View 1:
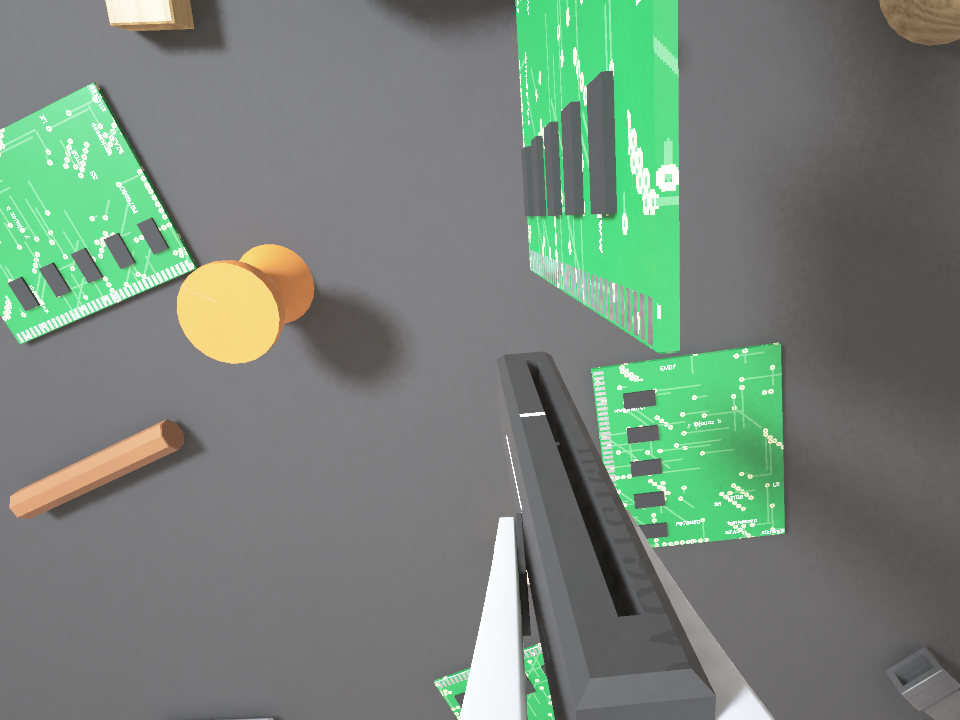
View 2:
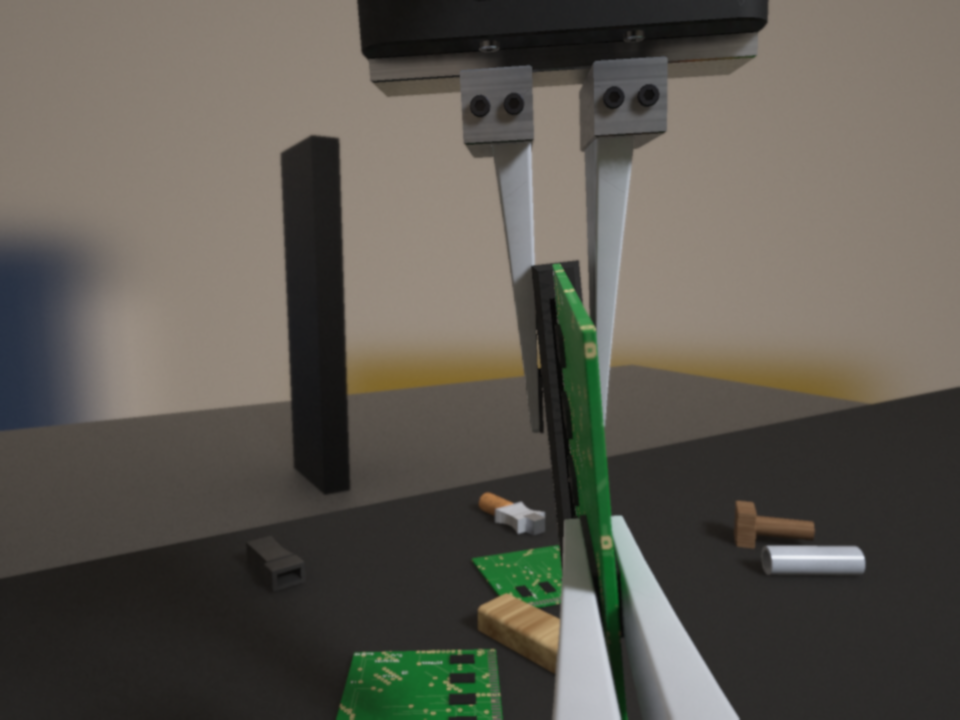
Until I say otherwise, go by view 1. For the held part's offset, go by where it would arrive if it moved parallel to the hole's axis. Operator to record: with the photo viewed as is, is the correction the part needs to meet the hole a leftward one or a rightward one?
Leftward

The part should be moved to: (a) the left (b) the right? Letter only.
a

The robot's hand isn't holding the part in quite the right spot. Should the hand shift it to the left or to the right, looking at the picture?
It should shift it to the left.

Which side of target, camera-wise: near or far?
Near.

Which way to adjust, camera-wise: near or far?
Far.

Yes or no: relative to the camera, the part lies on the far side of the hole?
No

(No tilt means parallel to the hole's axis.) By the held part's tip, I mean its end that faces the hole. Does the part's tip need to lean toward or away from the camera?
It needs to lean away from the camera.

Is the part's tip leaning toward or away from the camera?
It's leaning toward the camera.
